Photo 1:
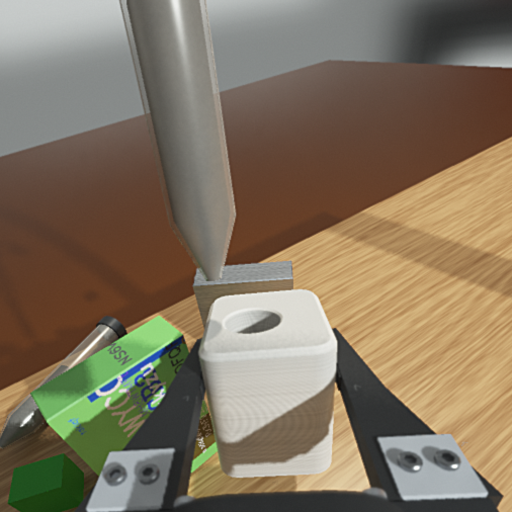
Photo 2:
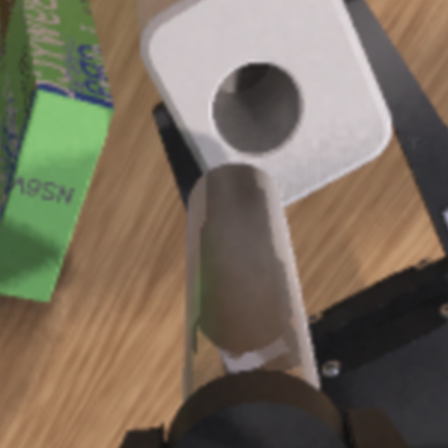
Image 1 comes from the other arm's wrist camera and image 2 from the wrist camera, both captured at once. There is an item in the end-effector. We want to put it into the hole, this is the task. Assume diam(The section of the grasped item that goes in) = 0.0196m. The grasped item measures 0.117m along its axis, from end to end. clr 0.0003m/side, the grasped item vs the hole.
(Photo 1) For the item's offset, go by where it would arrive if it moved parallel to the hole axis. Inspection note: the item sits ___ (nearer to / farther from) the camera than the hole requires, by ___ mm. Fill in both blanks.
Nearer to, 4.8 mm
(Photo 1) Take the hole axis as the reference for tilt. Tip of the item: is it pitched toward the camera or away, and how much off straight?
Toward, 3°
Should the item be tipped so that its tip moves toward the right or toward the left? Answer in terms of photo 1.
Its tip should move toward the left.
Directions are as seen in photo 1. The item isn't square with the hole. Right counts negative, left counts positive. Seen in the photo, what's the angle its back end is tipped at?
2°
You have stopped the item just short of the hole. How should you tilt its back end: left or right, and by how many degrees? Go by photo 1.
Right, 2°
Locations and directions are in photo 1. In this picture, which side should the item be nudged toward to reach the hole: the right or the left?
It should be nudged toward the right.
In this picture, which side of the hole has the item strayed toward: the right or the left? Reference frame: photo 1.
It has strayed toward the left.
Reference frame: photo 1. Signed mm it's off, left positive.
11.3 mm
